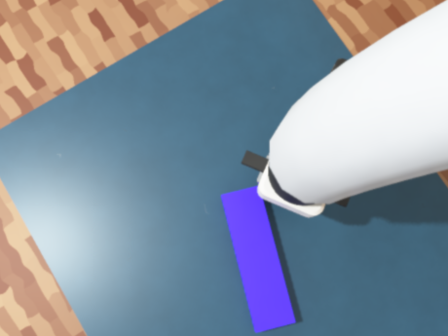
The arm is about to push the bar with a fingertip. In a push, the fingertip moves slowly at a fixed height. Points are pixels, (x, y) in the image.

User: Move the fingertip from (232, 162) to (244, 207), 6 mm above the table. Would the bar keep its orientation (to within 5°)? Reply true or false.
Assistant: true
